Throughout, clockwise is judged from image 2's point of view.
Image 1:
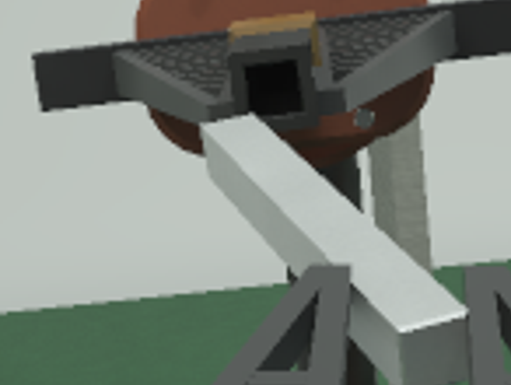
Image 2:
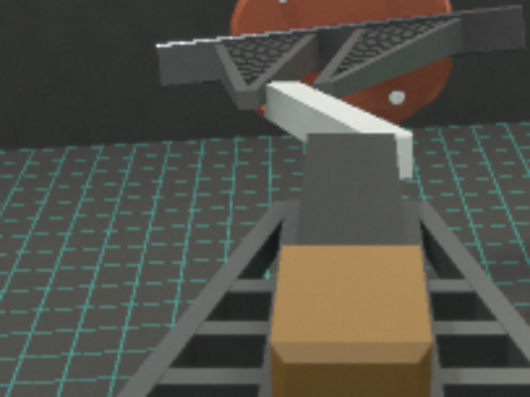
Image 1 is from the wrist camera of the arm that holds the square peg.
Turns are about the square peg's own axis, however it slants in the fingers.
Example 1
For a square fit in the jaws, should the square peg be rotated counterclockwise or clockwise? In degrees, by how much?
Counterclockwise, 6.9 deg
